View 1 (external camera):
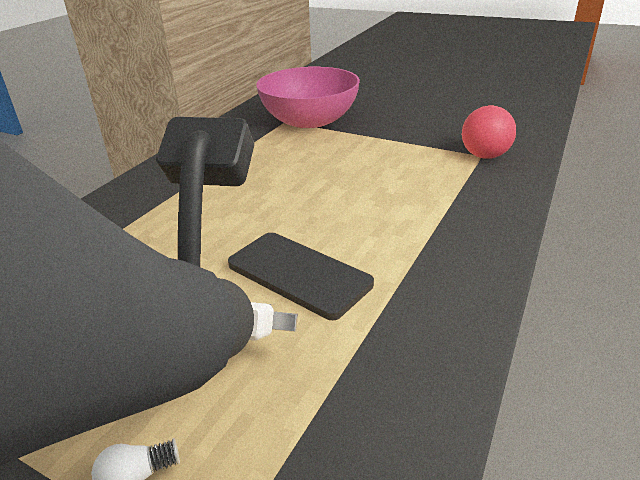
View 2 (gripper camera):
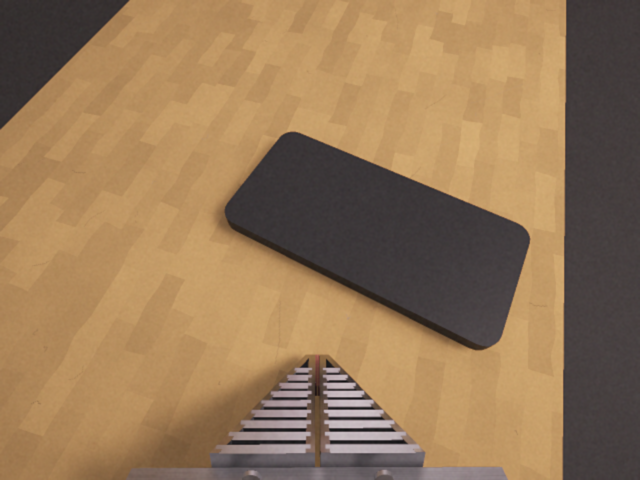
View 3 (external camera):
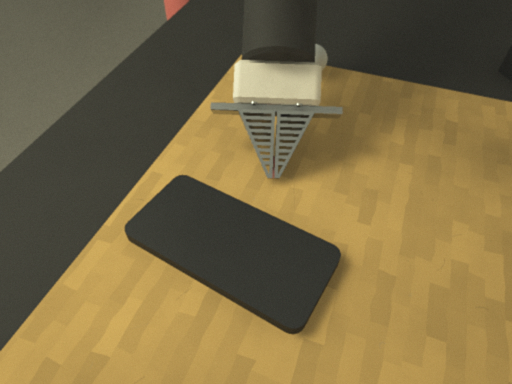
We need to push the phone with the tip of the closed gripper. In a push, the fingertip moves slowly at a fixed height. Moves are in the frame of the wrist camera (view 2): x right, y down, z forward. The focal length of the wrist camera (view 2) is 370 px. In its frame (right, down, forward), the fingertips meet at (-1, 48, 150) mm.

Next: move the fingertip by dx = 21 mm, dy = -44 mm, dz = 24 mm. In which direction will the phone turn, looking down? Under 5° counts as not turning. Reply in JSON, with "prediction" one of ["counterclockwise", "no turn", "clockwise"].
{"prediction": "no turn"}

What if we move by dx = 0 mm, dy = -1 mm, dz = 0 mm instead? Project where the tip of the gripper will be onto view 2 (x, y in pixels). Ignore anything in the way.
(317, 355)

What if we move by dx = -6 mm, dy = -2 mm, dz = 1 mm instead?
(301, 353)
